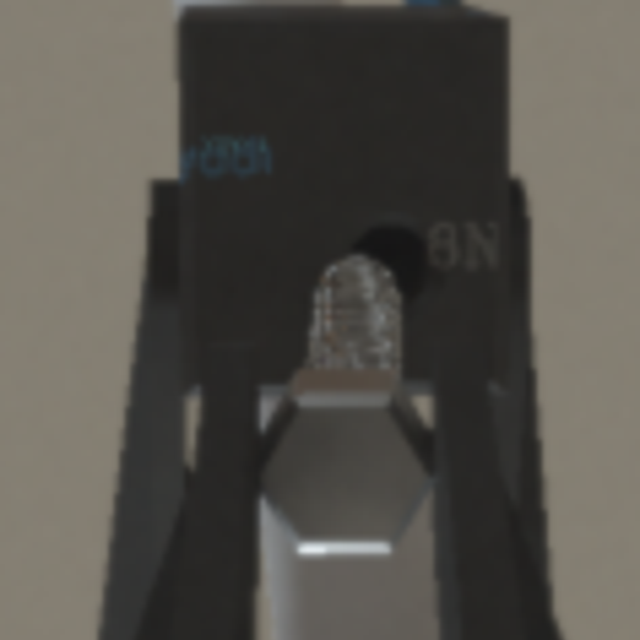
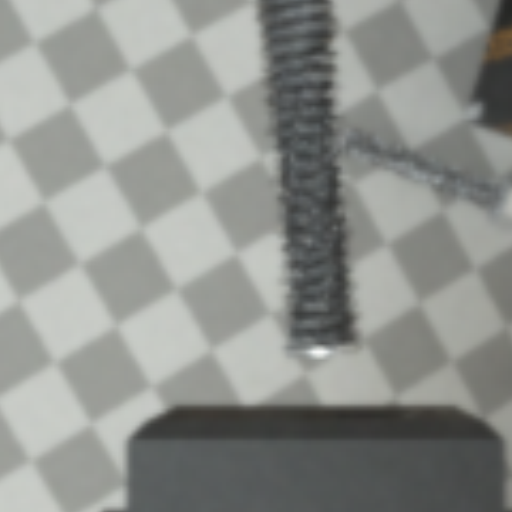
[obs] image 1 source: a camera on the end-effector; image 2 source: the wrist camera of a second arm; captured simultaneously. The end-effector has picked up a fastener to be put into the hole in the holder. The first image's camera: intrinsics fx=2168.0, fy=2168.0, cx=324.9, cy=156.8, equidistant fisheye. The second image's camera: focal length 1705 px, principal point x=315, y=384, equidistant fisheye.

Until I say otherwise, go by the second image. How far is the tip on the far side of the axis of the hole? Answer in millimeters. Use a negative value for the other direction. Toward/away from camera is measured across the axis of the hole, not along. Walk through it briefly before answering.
Tip at x=324, y=352, hole at x=362, y=414
Gap along the axis ≈ 6.0 mm
Pushed straight in, it lands at x=324, y=415
Its miss has a component of 0.8 px towards the camera
Scale that way ≈ 0.45 px/mm
Offset = 0.8 / 0.45 = 1.8 mm
=> -1.8
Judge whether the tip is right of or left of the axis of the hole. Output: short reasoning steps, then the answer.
Tip at x=324, y=352, hole at x=362, y=414
Gap along the axis ≈ 6.0 mm
Pushed straight in, it lands at x=324, y=415
Its miss has a component of 38.7 px left
Scale that way ≈ 10.44 px/mm
Offset = 38.7 / 10.44 = 3.7 mm
=> Left
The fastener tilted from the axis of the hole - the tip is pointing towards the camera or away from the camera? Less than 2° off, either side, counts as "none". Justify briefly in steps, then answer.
If it were straight, the fastener would be seen about 90° from end-on
It's seen about 85° from end-on
Its tail end leans 90 - 85 = 5° towards the camera, so its tip points away from the camera
=> Away
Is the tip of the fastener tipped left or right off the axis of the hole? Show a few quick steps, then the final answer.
Tip at x=324, y=352
30 mm back along its center line: x=297, y=37
If it were straight, that would be at x=324, y=40
The difference has a component of 25.8 px left
At about 10.49 px/mm, that's 25.8 / 10.49 = 2.5 mm
Its tail end leans asin(2.5 / 30) = 5° that way, so its tip points right
=> Right
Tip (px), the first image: x=357, y=295
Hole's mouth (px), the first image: x=390, y=268
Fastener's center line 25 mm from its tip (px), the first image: x=352, y=366
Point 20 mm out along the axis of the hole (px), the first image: x=408, y=301
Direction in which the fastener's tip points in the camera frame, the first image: [0.03, -0.19, 0.98]
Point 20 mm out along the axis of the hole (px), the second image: x=362, y=207
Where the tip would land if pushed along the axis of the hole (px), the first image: x=354, y=285
